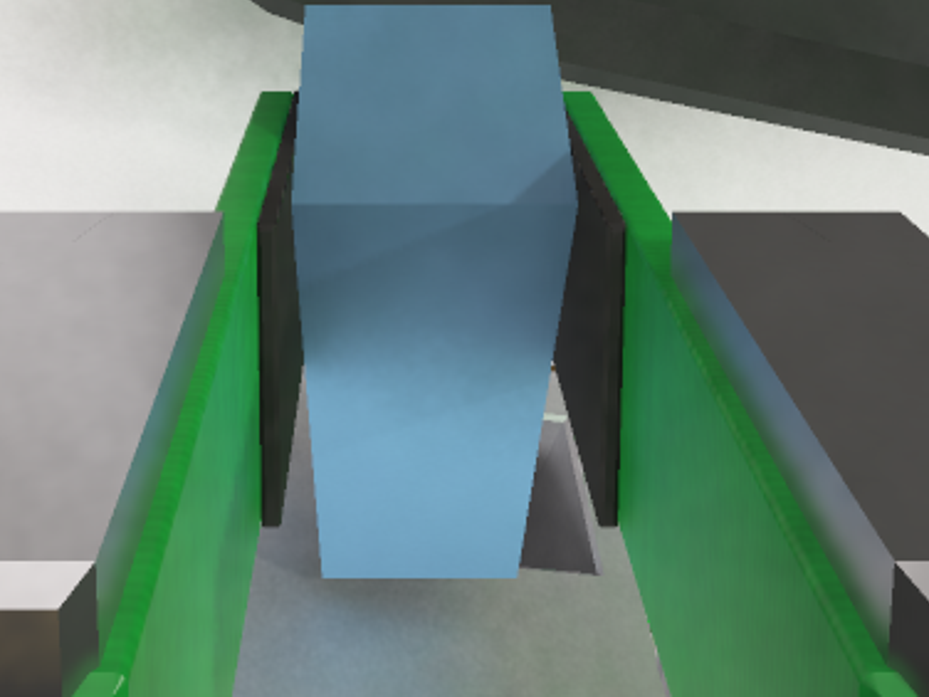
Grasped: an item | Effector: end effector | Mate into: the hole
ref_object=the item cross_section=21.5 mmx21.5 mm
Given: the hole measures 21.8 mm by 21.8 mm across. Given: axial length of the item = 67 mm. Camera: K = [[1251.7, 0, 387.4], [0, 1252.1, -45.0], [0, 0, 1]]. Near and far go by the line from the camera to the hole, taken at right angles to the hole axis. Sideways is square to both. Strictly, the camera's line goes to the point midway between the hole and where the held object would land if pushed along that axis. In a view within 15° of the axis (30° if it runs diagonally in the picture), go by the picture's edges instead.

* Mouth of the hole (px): (499, 482)
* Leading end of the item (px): (417, 482)
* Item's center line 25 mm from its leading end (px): (421, 369)
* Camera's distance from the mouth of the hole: 17.1 cm
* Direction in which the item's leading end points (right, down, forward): [0.00, 0.75, 0.66]
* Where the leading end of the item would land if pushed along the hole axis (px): (402, 518)

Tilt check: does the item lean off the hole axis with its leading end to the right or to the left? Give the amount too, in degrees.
9° right

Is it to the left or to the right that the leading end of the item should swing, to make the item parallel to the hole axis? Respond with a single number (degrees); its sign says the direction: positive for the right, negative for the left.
-9

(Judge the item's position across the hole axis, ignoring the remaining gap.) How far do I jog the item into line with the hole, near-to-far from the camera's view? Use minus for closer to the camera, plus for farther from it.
+11.7 mm

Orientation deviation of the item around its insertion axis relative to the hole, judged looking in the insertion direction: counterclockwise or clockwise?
clockwise

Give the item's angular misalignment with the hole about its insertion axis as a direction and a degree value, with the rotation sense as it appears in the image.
clockwise 2 deg

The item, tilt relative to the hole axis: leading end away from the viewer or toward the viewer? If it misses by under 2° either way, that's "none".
Away
